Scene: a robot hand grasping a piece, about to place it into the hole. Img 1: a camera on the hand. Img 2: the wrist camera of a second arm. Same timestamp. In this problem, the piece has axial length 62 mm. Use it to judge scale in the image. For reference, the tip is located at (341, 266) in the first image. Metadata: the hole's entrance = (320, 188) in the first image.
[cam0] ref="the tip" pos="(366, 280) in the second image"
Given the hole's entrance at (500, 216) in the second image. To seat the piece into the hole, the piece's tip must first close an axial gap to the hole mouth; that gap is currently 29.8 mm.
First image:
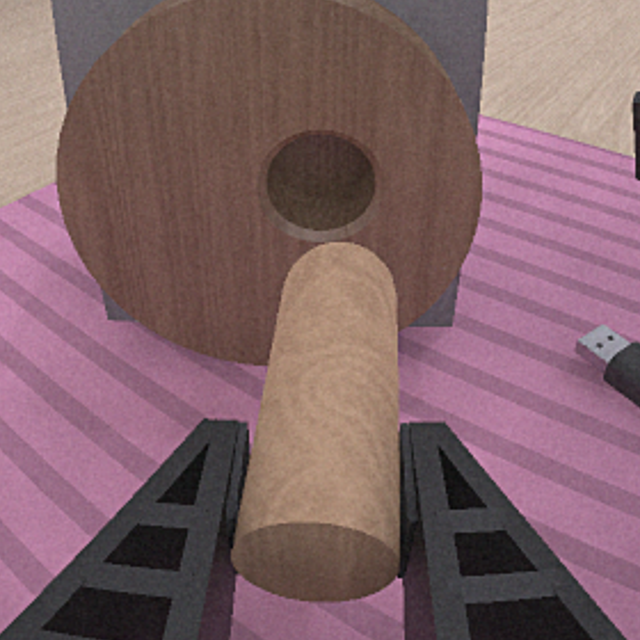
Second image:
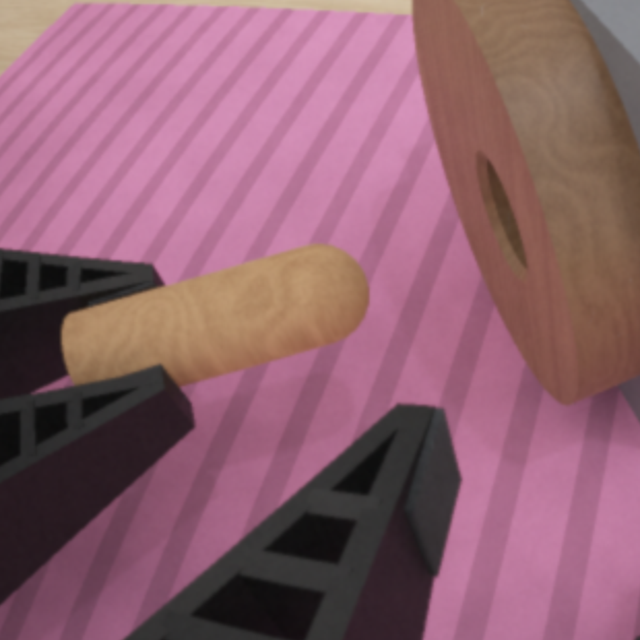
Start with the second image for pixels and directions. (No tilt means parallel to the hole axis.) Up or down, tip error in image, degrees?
Down 2°
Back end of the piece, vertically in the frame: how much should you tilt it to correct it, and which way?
2°, down
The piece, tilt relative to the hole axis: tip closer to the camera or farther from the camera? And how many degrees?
Closer, 2°
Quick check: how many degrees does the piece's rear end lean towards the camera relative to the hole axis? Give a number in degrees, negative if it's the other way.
-2
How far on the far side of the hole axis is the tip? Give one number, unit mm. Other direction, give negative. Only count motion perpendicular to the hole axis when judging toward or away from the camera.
-3
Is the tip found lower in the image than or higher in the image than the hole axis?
Lower
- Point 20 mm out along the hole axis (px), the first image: (319, 237)
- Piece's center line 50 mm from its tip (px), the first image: (322, 489)
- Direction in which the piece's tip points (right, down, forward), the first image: [0.12, -0.47, 0.87]
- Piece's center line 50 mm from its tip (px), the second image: (134, 347)
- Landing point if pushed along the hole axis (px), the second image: (507, 230)
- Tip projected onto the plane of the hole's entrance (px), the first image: (339, 188)
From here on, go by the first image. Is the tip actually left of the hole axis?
No
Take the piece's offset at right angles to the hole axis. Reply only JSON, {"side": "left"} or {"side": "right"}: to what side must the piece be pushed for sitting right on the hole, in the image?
{"side": "left"}
